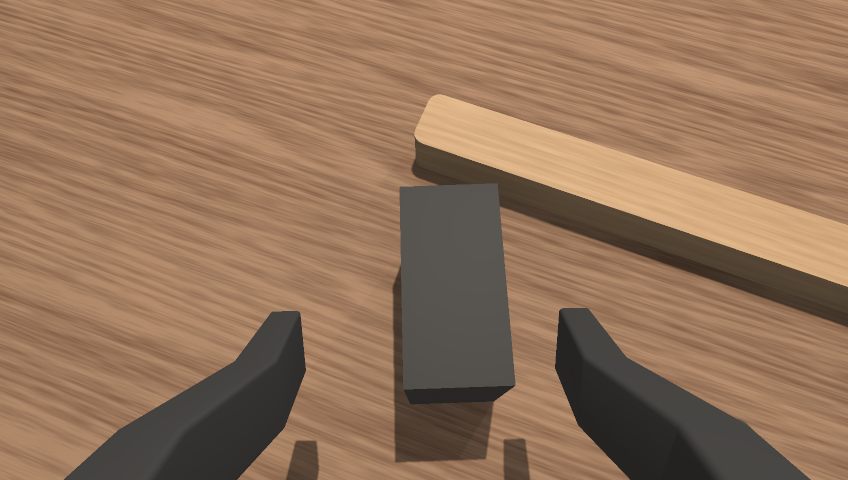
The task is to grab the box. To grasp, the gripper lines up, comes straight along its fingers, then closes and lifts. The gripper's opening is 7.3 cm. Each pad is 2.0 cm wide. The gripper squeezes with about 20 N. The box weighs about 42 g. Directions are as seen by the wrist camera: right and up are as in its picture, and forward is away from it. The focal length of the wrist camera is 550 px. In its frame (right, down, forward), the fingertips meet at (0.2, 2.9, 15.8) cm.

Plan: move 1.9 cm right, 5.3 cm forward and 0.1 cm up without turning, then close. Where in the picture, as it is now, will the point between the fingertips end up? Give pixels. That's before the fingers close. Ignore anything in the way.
(476, 312)

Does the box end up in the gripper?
Yes.

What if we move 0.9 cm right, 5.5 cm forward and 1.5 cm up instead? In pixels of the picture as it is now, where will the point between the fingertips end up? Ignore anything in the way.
(452, 275)

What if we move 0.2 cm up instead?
(430, 335)
